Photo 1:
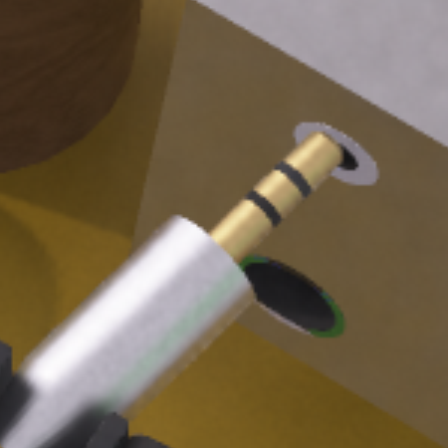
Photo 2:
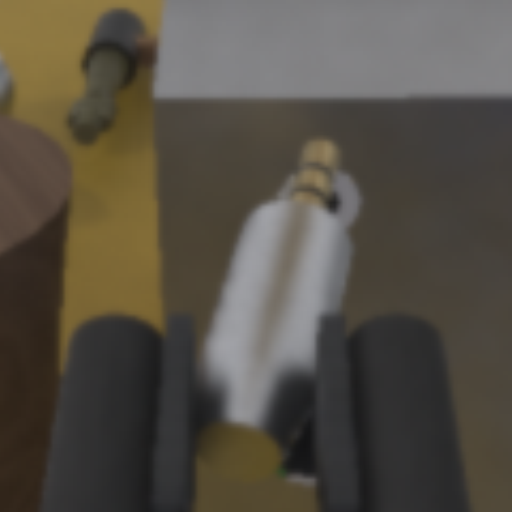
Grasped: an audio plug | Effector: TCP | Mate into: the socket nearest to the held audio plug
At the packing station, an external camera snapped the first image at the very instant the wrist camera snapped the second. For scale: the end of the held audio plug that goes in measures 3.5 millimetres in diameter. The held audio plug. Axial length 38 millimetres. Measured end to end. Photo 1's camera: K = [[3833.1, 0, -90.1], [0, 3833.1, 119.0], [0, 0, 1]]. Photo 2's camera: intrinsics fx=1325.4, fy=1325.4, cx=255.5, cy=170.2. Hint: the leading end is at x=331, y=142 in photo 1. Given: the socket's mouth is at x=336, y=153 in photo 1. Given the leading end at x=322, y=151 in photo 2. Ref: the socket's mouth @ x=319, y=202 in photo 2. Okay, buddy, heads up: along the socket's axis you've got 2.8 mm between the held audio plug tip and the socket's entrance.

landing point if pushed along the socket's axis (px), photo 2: x=320, y=137
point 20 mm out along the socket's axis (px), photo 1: x=213, y=337
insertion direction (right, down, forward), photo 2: [-0.01, -0.49, 0.87]
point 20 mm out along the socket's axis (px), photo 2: x=332, y=321
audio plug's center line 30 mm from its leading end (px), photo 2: x=259, y=376
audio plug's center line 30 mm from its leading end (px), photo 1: x=73, y=394
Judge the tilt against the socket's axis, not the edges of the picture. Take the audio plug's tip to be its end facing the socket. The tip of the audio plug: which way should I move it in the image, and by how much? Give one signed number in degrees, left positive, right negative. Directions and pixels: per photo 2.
13°
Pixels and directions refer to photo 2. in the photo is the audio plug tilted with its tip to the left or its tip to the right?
right
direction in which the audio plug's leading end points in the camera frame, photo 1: [0.71, -0.67, 0.21]
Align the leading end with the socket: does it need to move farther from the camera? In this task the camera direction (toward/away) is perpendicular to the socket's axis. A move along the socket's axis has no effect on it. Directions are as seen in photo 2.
yes
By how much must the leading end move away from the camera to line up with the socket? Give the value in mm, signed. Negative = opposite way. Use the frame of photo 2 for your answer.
7
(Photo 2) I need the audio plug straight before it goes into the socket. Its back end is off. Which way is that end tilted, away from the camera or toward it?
Away from the camera.
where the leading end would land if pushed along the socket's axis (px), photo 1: x=348, y=116
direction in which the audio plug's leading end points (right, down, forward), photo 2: [0.20, -0.58, 0.79]
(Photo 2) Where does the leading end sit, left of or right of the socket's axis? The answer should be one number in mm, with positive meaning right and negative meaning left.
1
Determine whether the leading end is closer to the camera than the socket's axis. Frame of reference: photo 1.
yes
